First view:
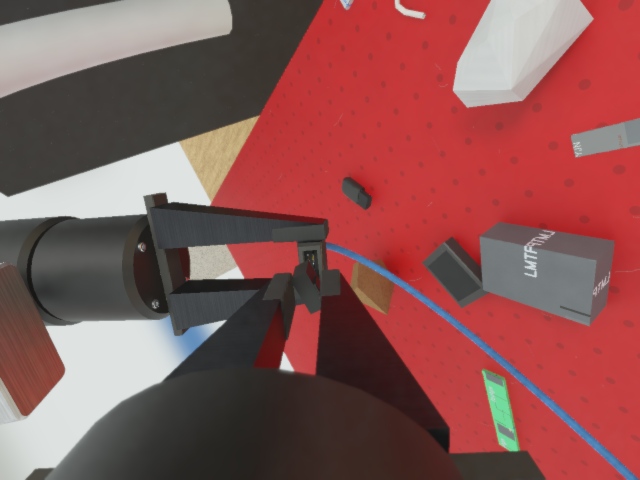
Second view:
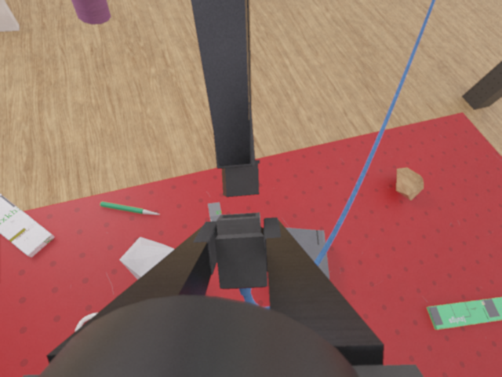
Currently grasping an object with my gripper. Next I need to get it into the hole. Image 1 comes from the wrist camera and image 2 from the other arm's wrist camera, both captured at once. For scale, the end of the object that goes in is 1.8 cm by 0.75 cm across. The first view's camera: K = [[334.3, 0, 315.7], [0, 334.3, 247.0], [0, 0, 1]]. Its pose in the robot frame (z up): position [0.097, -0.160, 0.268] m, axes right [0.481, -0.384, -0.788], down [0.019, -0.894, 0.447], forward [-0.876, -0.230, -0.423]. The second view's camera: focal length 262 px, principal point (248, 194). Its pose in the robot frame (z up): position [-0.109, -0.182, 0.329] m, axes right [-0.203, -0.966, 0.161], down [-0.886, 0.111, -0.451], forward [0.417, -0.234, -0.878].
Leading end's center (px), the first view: (310, 277)
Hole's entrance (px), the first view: (311, 266)
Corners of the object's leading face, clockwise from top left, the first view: (295, 266), (308, 259), (325, 289), (312, 295)
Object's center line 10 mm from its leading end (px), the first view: (309, 286)
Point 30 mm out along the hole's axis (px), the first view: (307, 288)
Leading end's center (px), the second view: (241, 195)
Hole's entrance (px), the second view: (238, 215)
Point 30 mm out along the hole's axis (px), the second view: (234, 159)
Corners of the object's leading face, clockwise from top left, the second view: (222, 195), (254, 192), (259, 194), (226, 197)
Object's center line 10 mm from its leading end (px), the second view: (240, 176)
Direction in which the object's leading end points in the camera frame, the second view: [0.04, 0.99, 0.14]
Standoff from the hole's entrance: 11.0 mm
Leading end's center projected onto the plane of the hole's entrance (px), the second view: (242, 215)
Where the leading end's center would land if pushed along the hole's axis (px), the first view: (311, 270)

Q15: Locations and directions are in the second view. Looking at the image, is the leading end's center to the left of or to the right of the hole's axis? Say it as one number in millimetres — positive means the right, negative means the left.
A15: +2.1

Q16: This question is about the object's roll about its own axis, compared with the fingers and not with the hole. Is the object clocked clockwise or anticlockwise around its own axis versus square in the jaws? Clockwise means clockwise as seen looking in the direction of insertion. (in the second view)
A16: Anticlockwise

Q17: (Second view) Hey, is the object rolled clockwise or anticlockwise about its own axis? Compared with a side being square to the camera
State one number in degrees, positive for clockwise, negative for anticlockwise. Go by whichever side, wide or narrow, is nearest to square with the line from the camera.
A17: -18

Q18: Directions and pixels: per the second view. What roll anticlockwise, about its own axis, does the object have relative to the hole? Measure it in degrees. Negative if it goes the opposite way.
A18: +23

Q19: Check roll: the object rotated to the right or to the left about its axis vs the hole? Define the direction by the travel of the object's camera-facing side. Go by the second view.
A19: Right
